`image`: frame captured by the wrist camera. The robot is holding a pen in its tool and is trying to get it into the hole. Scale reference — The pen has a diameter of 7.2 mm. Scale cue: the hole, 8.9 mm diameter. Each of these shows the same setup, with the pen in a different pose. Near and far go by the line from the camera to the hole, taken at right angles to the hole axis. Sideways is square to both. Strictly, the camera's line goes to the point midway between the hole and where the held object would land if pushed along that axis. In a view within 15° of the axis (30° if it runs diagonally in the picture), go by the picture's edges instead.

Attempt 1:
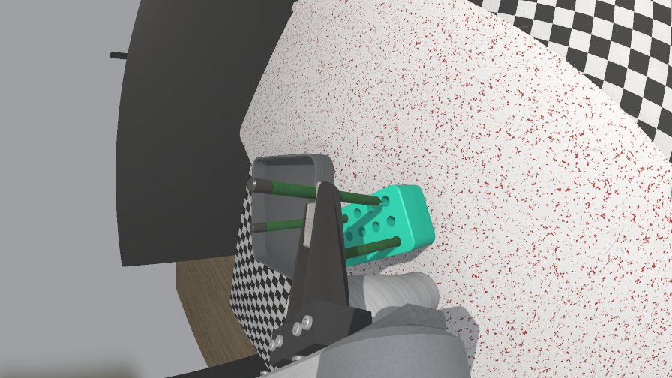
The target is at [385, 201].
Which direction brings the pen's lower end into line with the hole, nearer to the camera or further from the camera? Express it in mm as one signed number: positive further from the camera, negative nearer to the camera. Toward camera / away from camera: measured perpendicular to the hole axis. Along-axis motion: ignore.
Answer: +1.4
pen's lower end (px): [382, 202]
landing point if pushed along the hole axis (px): [386, 201]
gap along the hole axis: 5.9 mm

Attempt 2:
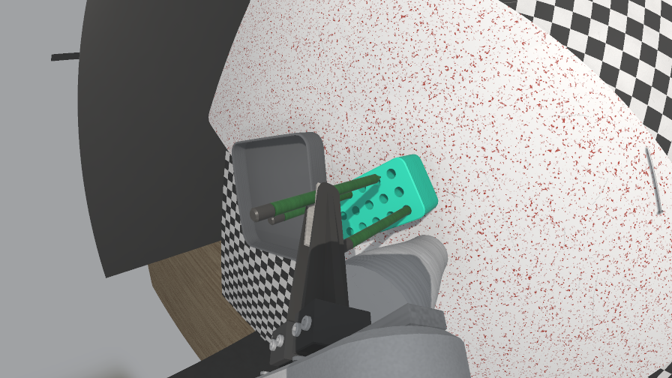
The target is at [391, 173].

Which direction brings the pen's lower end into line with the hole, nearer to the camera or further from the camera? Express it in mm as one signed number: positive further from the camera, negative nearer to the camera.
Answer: 0.0
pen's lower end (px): [380, 176]
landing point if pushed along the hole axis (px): [391, 173]
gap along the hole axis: 17.7 mm

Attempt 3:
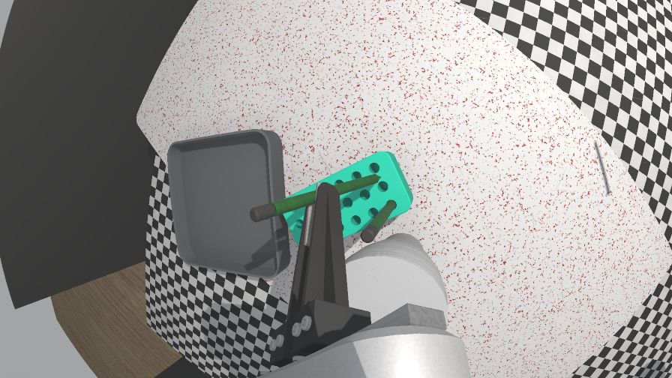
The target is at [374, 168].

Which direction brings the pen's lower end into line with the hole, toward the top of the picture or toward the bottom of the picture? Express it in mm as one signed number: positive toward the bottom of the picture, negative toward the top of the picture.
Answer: -6.5
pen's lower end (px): [380, 176]
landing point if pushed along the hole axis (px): [382, 176]

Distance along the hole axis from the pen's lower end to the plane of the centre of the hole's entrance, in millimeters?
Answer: Unclear from nearly end-on: about 0 to 23 mm. A look from the side would help.

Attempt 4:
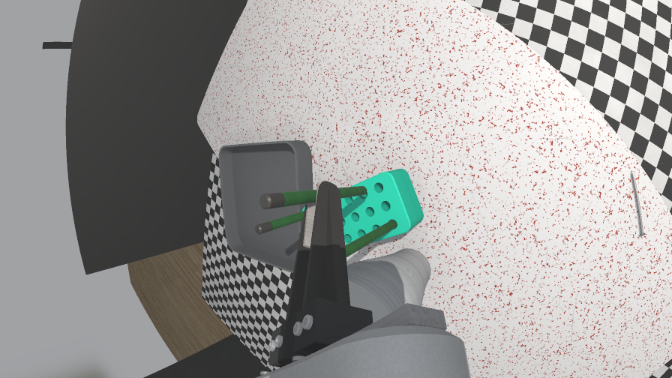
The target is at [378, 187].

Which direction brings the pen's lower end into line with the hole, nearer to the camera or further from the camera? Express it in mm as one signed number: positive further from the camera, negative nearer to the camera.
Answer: -3.5
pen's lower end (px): [366, 190]
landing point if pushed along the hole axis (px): [374, 187]
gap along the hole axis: 14.1 mm

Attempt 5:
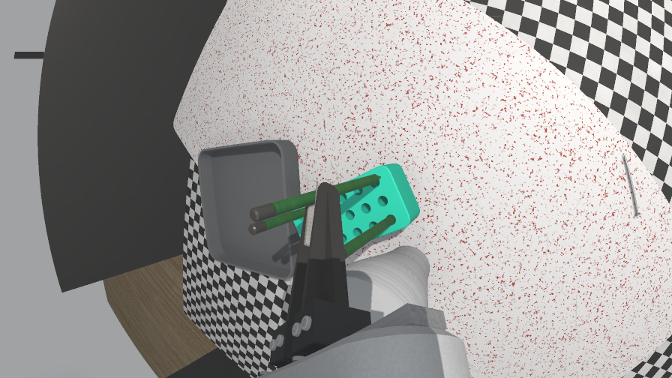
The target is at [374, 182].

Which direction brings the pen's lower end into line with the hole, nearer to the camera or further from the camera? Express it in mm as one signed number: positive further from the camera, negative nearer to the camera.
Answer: +8.3
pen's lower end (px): [380, 176]
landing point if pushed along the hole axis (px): [382, 176]
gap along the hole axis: 4.5 mm

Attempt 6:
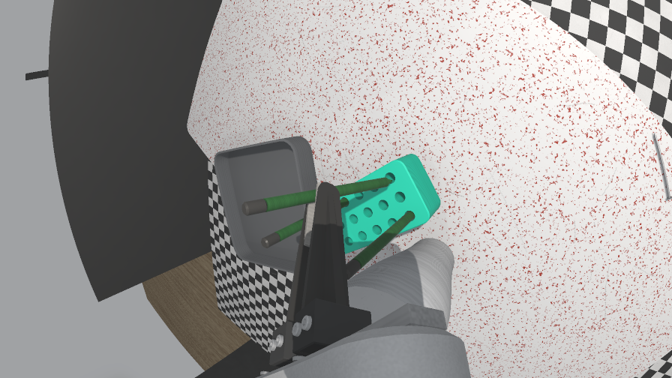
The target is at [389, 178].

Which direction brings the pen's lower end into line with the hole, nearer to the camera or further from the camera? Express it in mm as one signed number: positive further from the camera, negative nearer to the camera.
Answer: +1.5
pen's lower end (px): [392, 180]
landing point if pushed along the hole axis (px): [393, 180]
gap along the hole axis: 1.5 mm

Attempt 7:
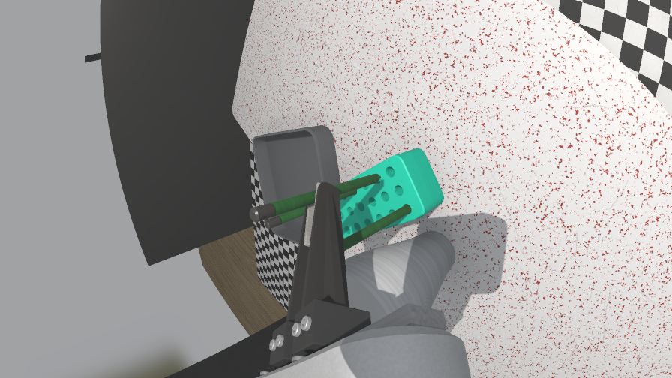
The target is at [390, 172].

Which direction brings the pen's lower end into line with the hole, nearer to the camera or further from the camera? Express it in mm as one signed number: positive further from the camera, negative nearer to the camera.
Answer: -1.0
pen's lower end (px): [380, 176]
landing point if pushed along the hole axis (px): [389, 173]
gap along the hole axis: 11.9 mm

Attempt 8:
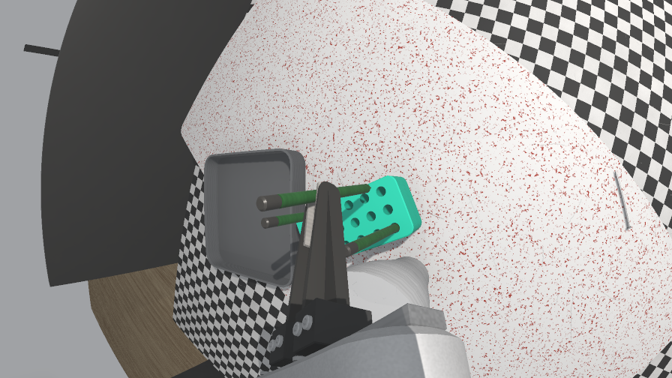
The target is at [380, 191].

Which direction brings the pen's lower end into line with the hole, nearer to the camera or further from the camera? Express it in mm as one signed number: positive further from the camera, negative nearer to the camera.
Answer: -2.6
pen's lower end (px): [370, 187]
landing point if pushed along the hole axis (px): [377, 187]

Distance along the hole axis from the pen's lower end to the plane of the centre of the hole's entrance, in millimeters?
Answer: Unclear at this size: about 7 to 33 mm. A closer look would settle it.
